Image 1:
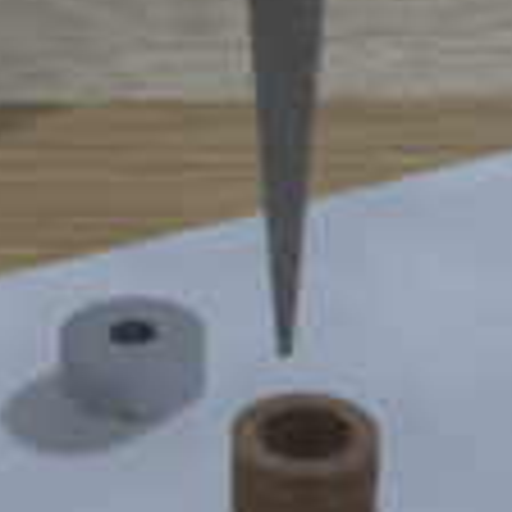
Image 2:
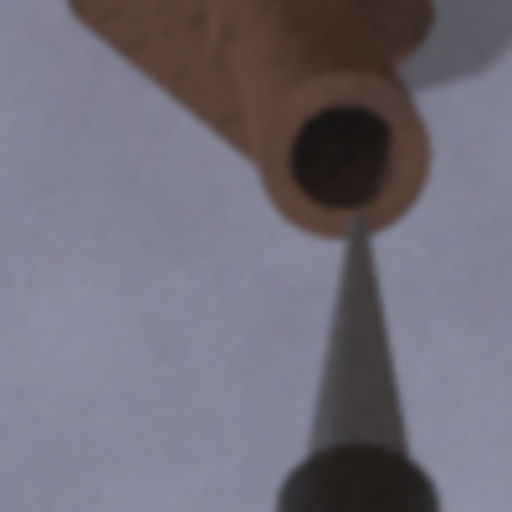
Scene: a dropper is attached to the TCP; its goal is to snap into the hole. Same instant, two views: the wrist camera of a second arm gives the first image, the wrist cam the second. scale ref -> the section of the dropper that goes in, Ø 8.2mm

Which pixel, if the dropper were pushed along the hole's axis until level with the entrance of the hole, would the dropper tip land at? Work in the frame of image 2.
(347, 194)
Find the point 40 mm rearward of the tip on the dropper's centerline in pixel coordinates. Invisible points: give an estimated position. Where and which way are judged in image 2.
(358, 501)
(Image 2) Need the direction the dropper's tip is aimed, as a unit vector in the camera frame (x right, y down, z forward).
[0.00, -0.49, 0.87]
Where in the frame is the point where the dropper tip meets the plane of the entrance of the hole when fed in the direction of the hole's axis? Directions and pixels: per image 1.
(283, 418)
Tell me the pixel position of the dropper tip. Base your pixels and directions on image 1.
(284, 354)
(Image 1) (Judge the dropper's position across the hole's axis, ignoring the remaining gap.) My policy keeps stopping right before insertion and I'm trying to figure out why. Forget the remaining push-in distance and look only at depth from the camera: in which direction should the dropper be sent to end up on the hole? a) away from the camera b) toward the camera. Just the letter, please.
b
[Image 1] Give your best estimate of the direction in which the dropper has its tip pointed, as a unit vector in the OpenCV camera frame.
[0.01, 0.97, 0.23]
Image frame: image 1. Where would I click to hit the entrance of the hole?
(305, 432)
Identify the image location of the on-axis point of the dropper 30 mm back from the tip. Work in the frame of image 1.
(285, 75)
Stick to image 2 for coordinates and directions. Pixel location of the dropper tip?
(358, 222)
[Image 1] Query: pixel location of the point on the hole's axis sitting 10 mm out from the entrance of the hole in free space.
(307, 352)
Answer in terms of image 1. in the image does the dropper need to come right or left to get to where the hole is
right
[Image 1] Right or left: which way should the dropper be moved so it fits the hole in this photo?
right
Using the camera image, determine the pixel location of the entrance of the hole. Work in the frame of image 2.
(345, 158)
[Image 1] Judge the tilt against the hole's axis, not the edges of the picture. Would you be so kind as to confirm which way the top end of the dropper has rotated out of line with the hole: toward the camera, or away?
Away
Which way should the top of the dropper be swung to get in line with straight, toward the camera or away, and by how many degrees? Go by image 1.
Toward the camera, 11.7°
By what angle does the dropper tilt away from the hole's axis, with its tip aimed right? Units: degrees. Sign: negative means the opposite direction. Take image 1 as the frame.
0.7
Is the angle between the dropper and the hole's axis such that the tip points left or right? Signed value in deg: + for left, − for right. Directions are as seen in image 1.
-0.7
